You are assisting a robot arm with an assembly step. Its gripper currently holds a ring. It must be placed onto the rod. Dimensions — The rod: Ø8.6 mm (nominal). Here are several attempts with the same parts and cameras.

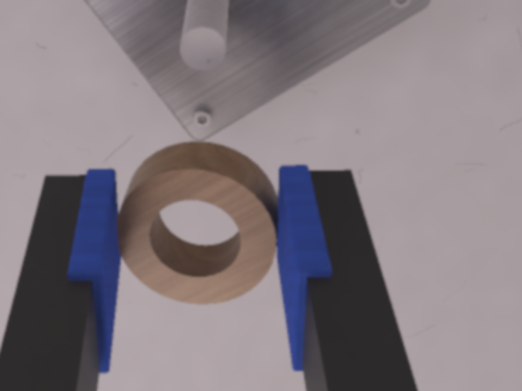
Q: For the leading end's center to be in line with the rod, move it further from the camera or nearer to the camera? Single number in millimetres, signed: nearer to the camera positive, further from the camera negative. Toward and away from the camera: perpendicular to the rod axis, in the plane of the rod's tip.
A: 32.2

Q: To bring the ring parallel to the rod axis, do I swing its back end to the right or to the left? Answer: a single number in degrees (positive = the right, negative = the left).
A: 4

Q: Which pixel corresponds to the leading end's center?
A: (202, 208)

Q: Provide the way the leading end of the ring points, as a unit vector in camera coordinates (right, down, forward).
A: [0.17, -0.50, 0.85]

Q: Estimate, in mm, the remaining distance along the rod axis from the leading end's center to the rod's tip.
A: 4.7 mm

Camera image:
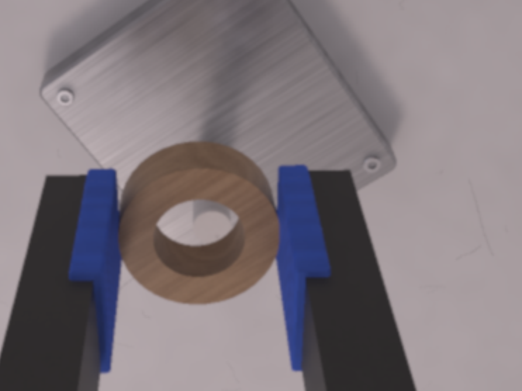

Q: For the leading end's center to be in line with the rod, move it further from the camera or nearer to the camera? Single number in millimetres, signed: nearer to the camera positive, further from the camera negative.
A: -16.1

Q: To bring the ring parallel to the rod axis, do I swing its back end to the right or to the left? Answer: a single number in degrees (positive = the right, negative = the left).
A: -2

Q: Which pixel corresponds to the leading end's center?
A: (196, 208)

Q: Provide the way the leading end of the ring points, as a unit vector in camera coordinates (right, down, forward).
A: [0.00, -0.50, 0.87]

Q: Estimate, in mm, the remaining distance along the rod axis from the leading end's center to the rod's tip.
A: 18.1 mm

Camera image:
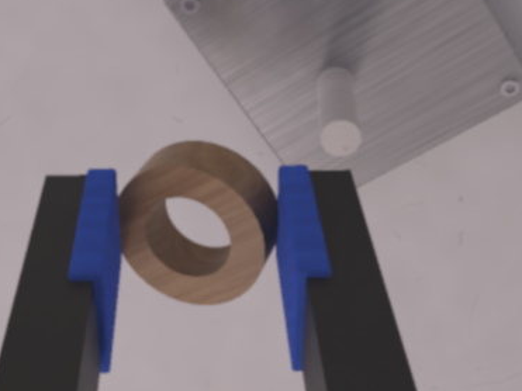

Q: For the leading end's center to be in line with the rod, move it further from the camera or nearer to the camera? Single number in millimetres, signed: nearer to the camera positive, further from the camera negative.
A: 4.7

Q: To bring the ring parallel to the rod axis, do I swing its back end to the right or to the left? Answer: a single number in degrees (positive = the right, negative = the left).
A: 15

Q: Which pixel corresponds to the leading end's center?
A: (206, 209)

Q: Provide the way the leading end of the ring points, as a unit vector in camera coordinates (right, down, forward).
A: [0.38, -0.47, 0.80]

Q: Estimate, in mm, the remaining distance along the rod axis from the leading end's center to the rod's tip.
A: 23.2 mm

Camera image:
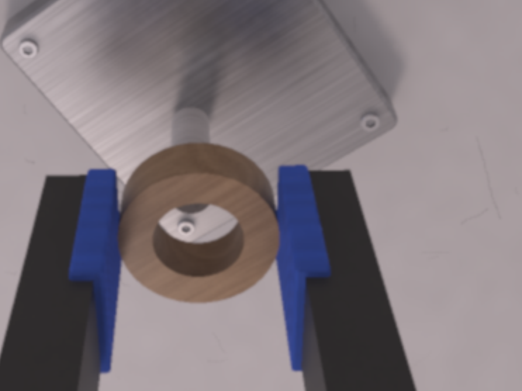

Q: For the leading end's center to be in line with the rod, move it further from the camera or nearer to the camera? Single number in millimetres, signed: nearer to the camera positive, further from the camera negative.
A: 1.3

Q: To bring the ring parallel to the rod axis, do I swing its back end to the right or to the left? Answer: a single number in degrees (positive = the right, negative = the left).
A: 0

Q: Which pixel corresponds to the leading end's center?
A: (197, 207)

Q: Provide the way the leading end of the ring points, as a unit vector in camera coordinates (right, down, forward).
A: [0.03, -0.55, 0.83]

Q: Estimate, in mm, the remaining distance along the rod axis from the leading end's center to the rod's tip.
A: 2.1 mm

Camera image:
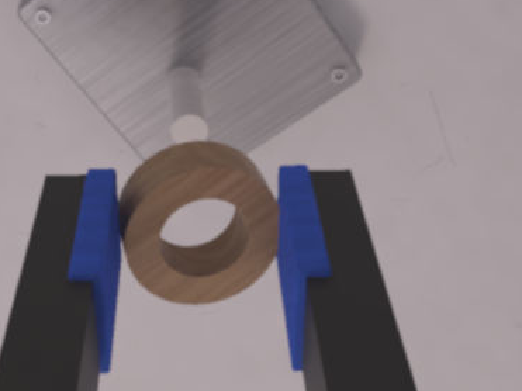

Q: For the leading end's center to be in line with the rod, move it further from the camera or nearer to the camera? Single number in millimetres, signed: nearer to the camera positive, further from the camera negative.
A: -1.5

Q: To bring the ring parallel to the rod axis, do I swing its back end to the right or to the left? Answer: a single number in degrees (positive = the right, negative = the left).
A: -8

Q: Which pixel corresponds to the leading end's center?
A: (192, 209)

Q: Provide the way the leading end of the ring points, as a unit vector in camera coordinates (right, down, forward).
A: [-0.17, -0.48, 0.86]

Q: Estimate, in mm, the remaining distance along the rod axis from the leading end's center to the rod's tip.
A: 37.3 mm

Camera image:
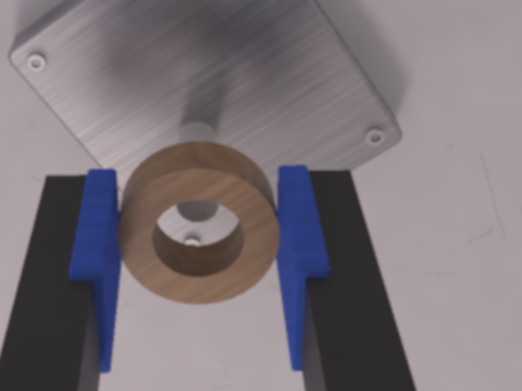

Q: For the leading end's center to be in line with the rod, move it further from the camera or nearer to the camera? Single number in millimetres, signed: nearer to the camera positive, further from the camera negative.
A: 0.0

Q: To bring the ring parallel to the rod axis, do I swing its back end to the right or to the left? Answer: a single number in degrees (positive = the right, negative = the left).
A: 0

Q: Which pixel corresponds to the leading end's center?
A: (197, 208)

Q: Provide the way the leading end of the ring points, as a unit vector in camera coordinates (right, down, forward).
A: [0.03, -0.50, 0.87]

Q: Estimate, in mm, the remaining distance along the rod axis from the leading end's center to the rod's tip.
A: 1.7 mm
